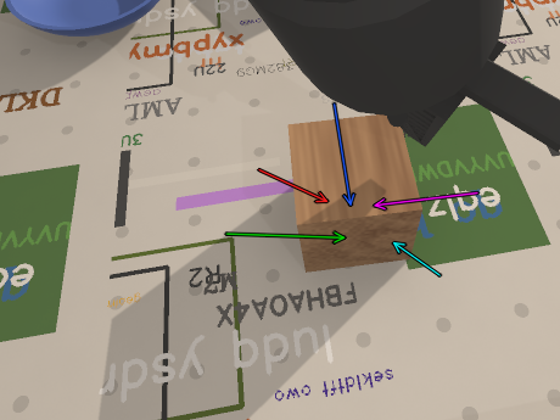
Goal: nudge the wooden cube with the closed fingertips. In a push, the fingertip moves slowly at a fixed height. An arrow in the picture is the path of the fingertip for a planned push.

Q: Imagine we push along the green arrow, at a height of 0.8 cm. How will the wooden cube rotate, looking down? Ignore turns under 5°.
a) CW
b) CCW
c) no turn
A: b
